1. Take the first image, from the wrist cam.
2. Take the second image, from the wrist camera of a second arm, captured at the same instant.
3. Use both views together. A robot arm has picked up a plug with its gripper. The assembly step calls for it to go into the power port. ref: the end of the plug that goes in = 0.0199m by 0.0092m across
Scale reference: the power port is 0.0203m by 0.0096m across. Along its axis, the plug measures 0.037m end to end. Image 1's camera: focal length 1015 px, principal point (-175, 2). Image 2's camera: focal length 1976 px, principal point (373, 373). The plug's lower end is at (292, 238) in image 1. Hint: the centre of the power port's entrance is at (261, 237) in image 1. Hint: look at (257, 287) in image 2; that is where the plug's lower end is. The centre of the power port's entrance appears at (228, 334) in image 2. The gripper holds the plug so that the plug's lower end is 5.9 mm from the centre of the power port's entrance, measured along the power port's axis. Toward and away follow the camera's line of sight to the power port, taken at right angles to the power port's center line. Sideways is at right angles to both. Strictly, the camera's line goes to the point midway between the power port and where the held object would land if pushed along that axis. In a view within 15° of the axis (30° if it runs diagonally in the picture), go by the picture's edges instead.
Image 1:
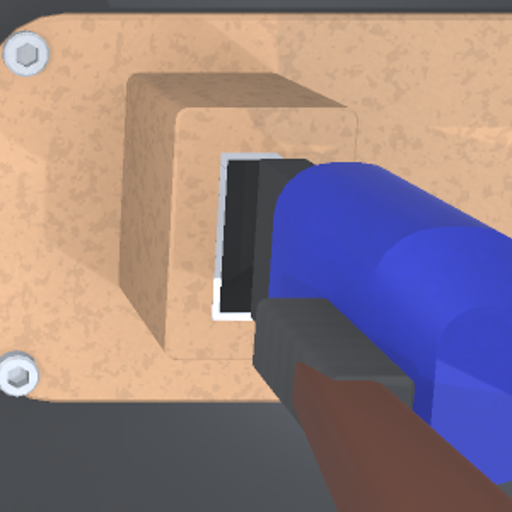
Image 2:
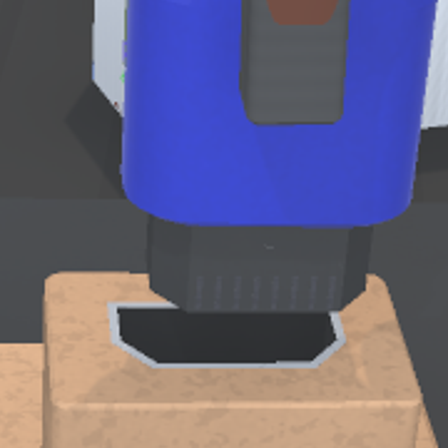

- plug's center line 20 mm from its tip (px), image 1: (382, 310)
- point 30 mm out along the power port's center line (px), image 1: (391, 349)
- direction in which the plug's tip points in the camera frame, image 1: [0.00, -0.14, 0.99]
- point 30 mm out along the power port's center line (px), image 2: (251, 40)
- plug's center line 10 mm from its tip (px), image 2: (265, 191)
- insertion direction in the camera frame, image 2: [-0.11, 0.83, 0.55]
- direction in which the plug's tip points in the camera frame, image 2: [-0.11, 0.83, 0.55]
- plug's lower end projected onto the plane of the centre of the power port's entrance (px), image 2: (252, 341)
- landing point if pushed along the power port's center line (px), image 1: (270, 220)
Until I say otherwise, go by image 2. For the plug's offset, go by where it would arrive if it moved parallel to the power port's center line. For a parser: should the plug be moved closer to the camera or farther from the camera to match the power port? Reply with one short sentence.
It should be moved farther from the camera.
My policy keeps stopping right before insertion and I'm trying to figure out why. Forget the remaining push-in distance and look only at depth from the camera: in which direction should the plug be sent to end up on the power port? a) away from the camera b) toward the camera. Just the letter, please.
a
